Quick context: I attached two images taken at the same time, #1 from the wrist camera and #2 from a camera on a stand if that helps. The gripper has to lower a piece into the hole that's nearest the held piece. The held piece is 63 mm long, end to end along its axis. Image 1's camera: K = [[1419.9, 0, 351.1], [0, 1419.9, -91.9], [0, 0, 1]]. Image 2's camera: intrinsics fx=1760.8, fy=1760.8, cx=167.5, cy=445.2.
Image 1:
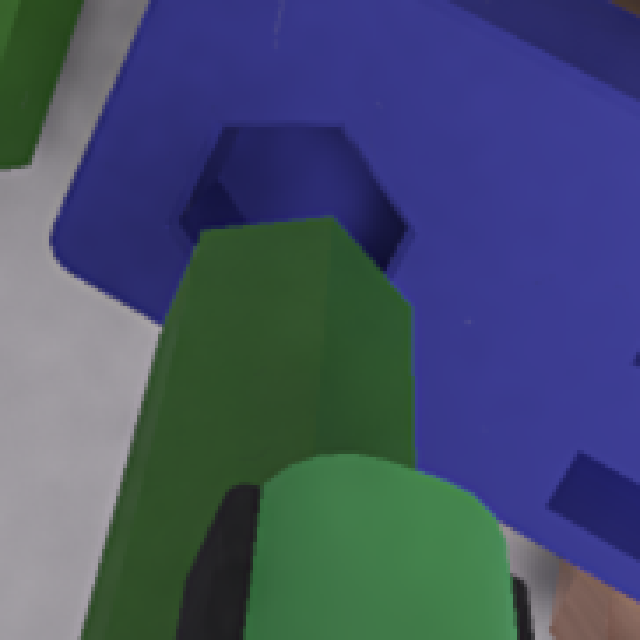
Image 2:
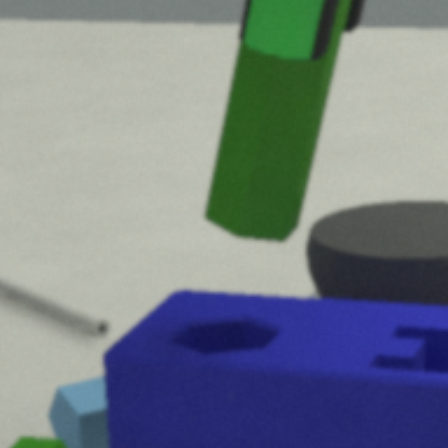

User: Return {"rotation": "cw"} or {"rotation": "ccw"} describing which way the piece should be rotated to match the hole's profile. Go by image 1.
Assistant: {"rotation": "cw"}
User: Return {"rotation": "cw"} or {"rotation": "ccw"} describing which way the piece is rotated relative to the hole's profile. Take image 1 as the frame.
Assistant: {"rotation": "ccw"}
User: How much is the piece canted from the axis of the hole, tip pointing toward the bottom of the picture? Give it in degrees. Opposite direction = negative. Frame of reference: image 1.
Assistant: -5.7
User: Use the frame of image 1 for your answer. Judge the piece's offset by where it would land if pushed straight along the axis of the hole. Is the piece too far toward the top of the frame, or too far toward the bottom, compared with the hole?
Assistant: Too far toward the top
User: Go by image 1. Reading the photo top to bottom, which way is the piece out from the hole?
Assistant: Toward the top
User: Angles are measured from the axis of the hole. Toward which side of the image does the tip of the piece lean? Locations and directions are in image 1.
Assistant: Left
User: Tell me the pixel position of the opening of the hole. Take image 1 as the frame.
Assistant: (288, 229)
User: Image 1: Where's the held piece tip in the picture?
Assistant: (285, 316)
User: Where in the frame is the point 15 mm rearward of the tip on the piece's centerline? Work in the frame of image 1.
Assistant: (271, 427)
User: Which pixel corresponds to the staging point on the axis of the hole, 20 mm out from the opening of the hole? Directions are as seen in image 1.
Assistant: (225, 320)
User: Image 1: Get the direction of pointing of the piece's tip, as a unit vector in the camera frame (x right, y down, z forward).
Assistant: [0.03, -0.31, 0.95]
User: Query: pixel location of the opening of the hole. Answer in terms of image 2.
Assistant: (224, 334)
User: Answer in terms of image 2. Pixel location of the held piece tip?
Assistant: (250, 224)
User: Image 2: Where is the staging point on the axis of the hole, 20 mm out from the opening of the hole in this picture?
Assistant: (221, 250)
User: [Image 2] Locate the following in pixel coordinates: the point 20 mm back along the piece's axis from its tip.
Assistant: (268, 141)
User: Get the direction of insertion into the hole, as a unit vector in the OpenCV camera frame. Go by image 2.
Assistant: [0.05, 0.92, 0.39]
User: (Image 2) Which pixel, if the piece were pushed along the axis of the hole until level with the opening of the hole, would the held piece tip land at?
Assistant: (254, 326)
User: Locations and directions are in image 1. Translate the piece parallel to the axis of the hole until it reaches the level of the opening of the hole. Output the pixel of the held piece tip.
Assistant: (354, 204)
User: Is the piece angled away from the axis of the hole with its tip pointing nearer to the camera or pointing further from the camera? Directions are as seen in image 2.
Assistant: Further
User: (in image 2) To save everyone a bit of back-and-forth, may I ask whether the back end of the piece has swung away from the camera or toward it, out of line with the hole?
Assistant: Toward
